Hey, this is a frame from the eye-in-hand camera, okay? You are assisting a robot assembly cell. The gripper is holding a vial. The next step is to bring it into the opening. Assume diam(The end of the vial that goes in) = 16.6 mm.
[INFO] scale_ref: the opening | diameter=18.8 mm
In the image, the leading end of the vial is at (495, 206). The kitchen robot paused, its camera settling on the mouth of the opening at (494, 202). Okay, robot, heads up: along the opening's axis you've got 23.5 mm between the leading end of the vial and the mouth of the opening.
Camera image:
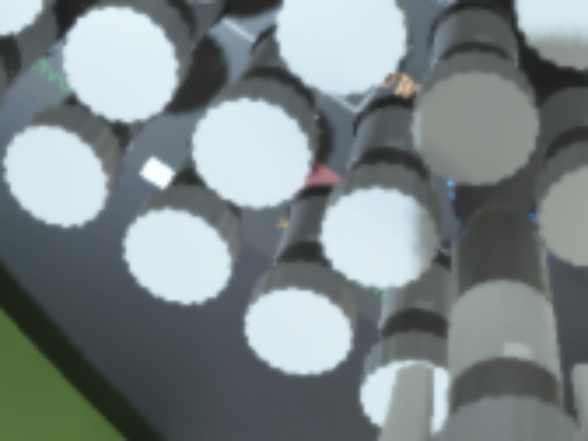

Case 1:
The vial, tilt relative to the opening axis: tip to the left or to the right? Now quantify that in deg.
0°
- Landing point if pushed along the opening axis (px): (493, 151)
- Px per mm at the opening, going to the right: 4.5
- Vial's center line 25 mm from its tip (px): (499, 281)
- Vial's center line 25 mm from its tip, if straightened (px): (499, 281)
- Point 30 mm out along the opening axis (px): (497, 280)
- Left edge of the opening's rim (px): (452, 204)
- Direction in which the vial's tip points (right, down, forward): [0.00, -0.47, 0.88]
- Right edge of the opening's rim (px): (536, 200)
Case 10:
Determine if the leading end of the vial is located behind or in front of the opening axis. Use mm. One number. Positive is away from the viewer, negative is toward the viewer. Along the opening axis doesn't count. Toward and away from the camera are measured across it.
-12.8
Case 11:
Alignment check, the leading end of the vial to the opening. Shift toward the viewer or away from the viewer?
Away
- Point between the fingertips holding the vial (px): (503, 373)
